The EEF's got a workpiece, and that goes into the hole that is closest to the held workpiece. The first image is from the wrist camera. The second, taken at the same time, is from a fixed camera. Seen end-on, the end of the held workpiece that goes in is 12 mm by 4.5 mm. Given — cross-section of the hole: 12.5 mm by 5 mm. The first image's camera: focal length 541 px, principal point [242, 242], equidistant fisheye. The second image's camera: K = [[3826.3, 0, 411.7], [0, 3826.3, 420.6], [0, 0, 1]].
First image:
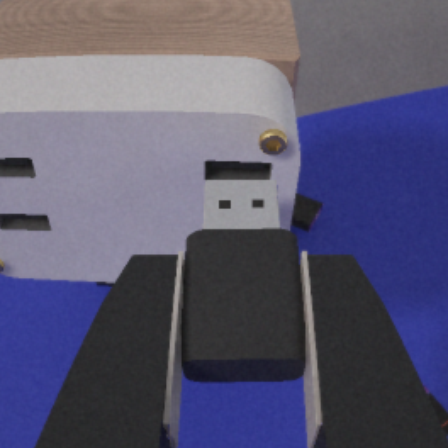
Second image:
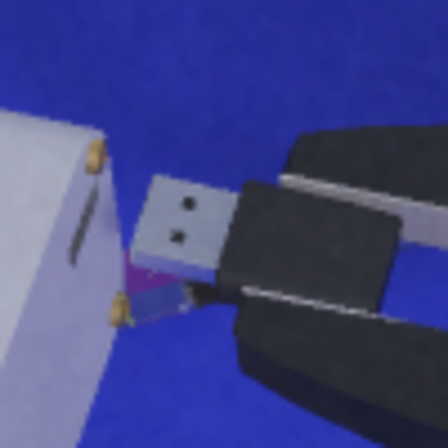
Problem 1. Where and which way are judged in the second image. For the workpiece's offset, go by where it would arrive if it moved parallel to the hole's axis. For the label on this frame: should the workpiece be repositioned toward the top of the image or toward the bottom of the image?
Bottom
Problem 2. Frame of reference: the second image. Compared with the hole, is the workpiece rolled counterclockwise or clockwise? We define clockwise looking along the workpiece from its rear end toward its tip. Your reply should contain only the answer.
Counterclockwise
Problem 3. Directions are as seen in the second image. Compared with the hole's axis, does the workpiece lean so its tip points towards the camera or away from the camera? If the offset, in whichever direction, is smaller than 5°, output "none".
none
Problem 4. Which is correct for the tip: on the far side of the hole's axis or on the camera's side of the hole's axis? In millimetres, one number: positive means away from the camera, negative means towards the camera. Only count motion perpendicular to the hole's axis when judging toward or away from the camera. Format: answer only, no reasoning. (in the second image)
-2.8
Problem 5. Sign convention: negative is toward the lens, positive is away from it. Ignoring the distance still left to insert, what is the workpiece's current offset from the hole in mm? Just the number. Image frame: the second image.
-2.8
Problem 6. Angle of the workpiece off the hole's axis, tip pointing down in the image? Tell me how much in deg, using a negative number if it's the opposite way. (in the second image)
-1.3
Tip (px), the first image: [240, 187]
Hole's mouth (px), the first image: [237, 171]
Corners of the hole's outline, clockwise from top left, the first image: [204, 160], [272, 162], [270, 183], [204, 180]
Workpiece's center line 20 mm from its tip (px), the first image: [242, 286]
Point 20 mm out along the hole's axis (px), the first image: [237, 253]
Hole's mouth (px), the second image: [83, 224]
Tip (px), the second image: [142, 219]
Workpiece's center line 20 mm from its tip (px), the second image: [288, 253]
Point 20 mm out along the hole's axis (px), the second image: [227, 254]
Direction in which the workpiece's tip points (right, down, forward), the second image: [-0.97, -0.23, 0.08]
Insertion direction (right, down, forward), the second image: [-0.97, -0.21, 0.14]
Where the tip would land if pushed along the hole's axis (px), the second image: [82, 206]
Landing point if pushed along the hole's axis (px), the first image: [241, 157]
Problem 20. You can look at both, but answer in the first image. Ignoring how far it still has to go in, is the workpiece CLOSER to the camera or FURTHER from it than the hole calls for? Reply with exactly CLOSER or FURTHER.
CLOSER
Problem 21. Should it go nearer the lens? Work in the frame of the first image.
No
